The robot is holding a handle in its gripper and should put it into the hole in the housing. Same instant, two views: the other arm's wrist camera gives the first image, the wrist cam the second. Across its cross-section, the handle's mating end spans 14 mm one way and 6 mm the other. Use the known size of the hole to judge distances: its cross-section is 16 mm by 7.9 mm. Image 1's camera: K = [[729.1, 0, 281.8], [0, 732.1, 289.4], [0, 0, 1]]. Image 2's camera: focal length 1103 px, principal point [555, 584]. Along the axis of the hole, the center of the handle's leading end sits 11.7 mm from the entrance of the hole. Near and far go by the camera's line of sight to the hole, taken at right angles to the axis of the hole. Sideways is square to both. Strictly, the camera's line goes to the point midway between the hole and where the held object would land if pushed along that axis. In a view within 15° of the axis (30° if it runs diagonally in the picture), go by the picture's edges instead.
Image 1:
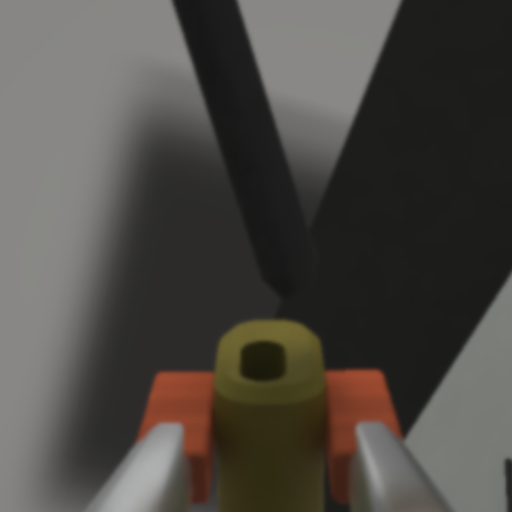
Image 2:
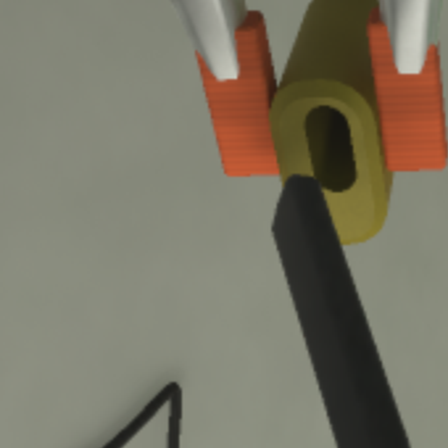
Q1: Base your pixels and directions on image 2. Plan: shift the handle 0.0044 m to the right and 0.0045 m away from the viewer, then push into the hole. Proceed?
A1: No. That move goes the wrong way. Swing the handle's back end 21° to the left and 5° toward the viewer, pivoting on its leading end. Roll it 29° anticlockwise, as seen from its back end. Move the handle 0.0044 m to the right and 0.0045 m toward the viewer. Then slide it straight in.

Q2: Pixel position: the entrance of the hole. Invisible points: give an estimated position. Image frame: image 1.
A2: [263, 360]

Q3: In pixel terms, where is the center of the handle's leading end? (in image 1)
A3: [297, 290]

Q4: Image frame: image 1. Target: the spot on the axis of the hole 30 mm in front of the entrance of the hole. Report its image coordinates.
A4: [261, 186]

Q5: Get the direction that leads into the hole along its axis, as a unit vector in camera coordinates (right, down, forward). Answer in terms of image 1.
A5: [0.00, 0.94, 0.35]

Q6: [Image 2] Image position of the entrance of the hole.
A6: [331, 150]

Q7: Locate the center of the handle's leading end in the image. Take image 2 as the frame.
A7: [291, 194]

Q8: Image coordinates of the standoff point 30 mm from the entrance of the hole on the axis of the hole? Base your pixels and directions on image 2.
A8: [308, 234]

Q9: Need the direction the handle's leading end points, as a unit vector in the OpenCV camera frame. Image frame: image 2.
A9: [-0.32, -0.82, 0.48]

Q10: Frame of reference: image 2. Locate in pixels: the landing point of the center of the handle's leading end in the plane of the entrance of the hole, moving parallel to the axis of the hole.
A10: [300, 163]

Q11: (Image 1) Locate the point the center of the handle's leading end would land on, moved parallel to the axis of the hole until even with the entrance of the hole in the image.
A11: [296, 354]
